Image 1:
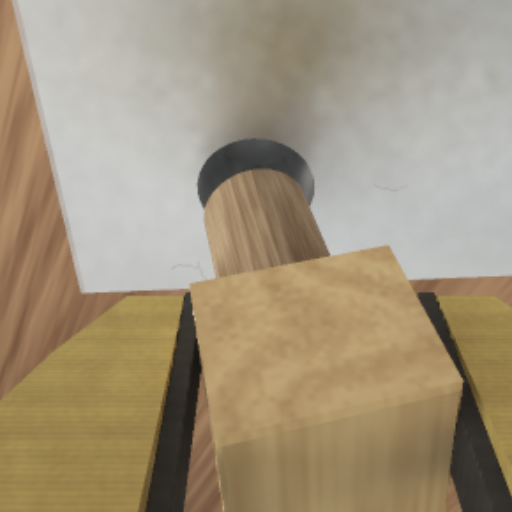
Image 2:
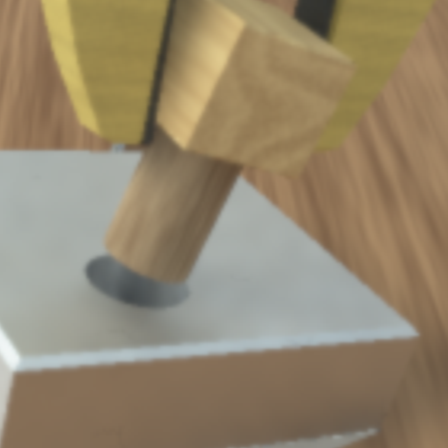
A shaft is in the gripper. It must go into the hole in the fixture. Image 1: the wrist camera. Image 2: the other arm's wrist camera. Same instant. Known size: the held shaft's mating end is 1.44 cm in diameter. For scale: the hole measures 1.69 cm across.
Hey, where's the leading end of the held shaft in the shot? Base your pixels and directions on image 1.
(255, 212)
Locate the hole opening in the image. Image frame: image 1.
(255, 188)
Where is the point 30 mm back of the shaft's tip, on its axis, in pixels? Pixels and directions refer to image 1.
(313, 396)
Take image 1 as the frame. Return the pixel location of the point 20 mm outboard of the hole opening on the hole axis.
(253, 289)
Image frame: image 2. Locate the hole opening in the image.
(137, 280)
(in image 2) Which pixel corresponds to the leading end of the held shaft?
(145, 258)
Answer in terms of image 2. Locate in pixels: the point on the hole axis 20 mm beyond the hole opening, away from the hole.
(167, 163)
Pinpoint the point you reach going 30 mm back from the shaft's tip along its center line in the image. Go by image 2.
(231, 79)
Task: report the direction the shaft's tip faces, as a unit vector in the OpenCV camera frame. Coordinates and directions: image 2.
[-0.41, 0.79, 0.45]
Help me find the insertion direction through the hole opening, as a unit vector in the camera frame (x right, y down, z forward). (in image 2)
[-0.22, 0.80, 0.55]
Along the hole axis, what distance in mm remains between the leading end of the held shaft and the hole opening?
4.4 mm
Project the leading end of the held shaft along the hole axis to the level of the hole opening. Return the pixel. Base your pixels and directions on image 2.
(139, 282)
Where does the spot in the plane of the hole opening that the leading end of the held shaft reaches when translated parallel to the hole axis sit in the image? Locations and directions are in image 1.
(255, 193)
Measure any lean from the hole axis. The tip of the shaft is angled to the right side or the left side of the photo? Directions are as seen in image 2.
It is angled to the left side.
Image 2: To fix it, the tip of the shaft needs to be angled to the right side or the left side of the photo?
It needs to be angled to the right side.
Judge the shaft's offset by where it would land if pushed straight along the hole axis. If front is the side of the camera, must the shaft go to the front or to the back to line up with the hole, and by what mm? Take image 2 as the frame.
To the back, 0.7 mm.
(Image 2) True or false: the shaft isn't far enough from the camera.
True
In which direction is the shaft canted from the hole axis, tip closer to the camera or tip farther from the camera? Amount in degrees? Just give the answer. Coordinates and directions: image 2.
closer, 6°
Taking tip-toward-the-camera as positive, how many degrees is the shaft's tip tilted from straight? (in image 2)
6 degrees
